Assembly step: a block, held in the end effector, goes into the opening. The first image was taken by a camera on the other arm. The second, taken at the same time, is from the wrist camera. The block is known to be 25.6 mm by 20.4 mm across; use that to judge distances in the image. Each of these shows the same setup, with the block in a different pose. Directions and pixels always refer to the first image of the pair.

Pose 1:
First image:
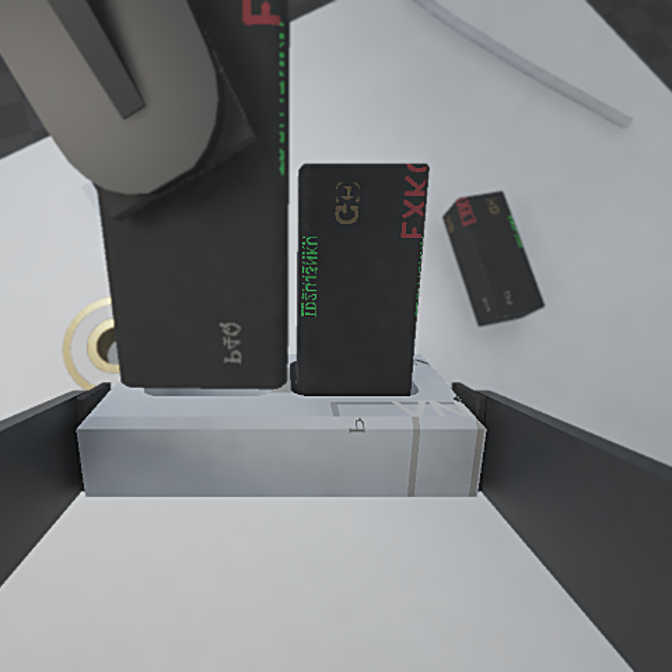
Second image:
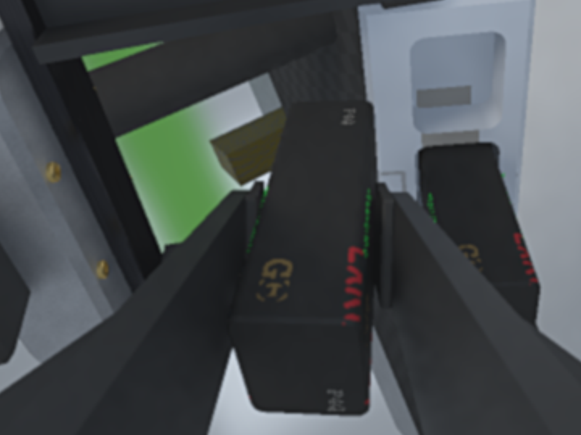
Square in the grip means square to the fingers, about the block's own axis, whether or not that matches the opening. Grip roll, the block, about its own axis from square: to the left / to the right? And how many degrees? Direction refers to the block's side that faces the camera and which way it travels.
6.5° right
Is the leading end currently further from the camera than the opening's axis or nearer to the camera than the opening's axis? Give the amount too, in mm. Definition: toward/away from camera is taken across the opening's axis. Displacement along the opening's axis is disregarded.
32.5 mm nearer
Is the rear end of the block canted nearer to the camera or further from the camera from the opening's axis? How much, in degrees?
3.2° nearer
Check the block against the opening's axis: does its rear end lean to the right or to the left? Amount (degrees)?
0.5° left
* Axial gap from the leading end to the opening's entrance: 14.8 mm

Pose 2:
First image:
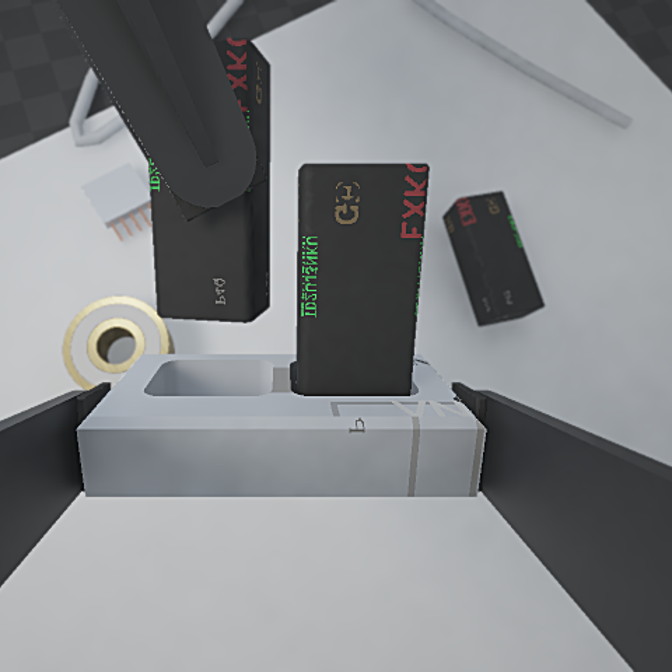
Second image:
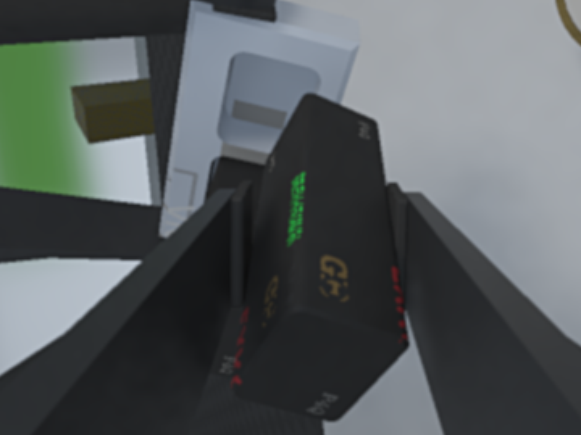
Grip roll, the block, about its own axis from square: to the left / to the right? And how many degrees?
25.9° left
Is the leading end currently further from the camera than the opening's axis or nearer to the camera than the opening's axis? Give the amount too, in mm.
14.8 mm further
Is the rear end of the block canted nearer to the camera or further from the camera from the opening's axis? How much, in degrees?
1.8° further
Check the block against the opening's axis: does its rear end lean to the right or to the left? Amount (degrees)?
0.8° right
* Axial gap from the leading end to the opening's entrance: 12.2 mm

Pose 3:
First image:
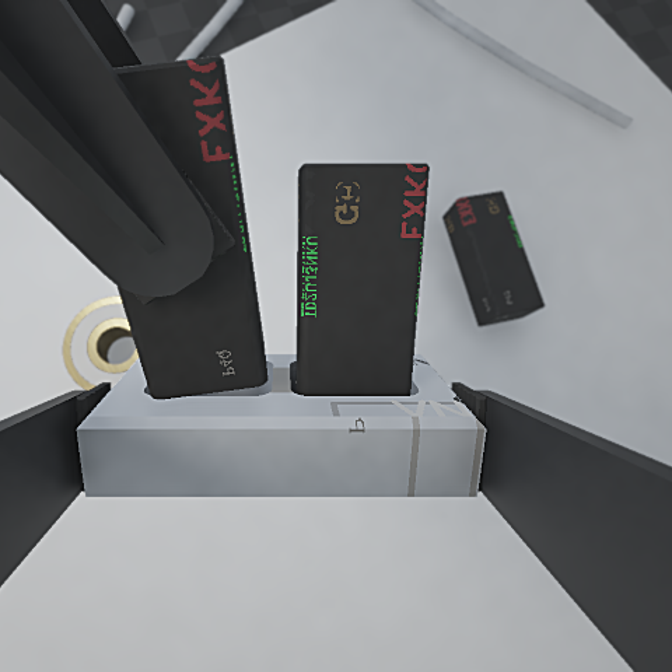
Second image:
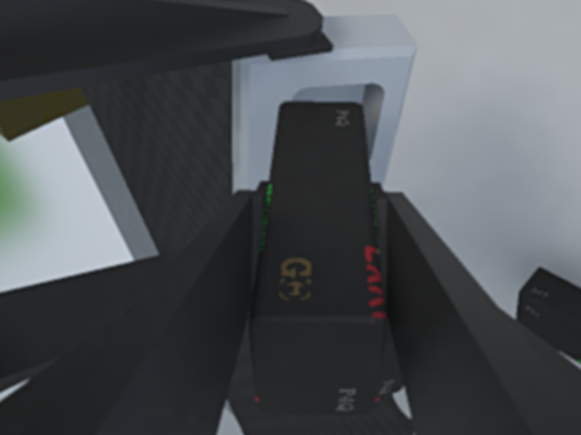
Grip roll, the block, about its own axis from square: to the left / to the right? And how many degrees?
0.0°
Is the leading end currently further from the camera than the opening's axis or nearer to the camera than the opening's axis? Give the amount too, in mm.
4.5 mm nearer
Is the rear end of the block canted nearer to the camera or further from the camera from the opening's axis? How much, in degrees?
14.0° nearer
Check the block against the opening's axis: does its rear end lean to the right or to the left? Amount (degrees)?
8.0° left
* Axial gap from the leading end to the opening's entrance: 3.8 mm

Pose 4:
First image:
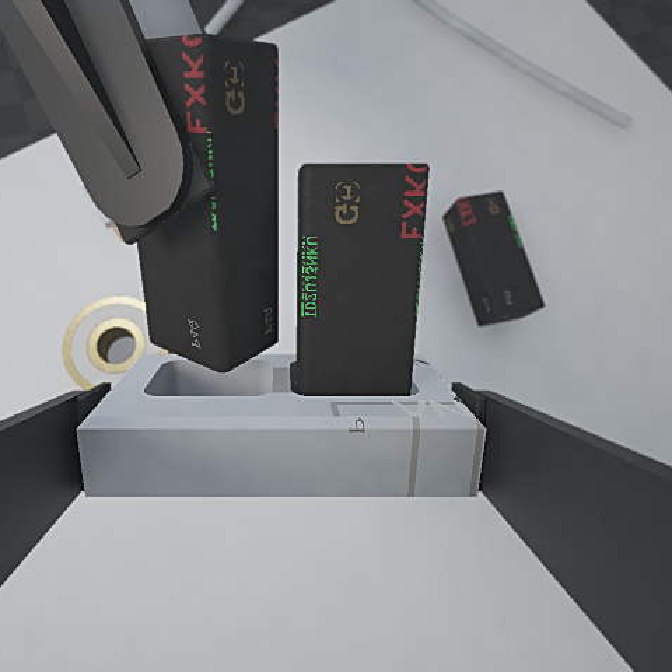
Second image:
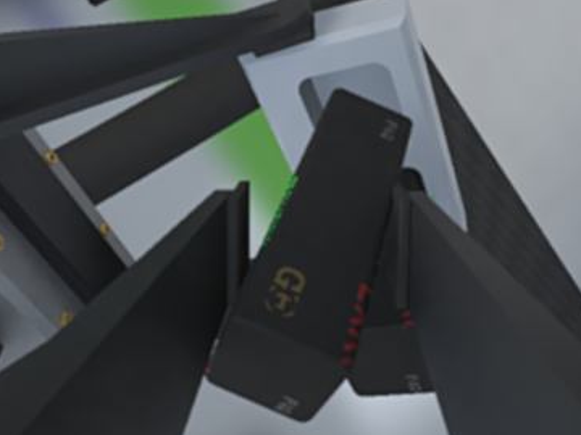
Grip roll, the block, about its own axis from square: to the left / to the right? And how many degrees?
17.2° left
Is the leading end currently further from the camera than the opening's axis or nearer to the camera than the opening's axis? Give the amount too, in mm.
0.7 mm further
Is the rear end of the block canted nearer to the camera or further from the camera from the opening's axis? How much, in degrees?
9.2° nearer
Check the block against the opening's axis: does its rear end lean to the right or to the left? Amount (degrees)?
1.2° left
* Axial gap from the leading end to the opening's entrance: 8.2 mm
